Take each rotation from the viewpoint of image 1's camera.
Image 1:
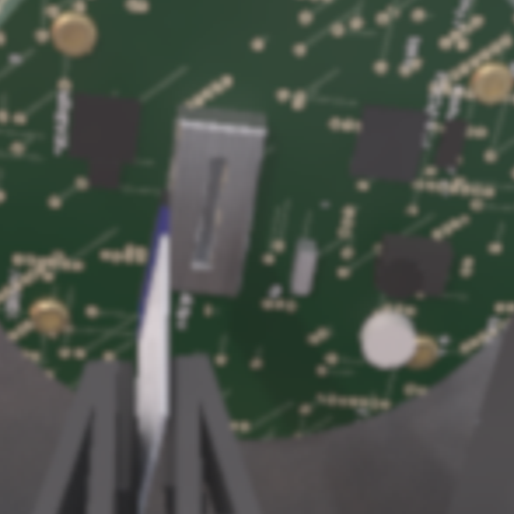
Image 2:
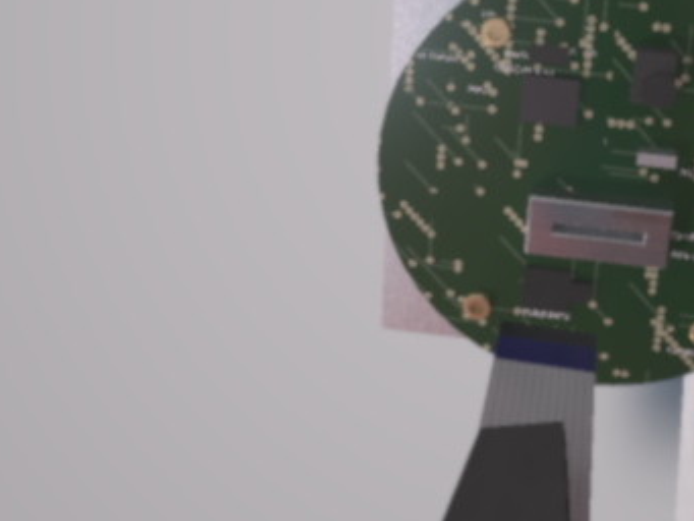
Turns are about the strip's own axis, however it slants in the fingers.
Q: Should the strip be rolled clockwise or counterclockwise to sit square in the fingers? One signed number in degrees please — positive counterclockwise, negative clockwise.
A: 14.2
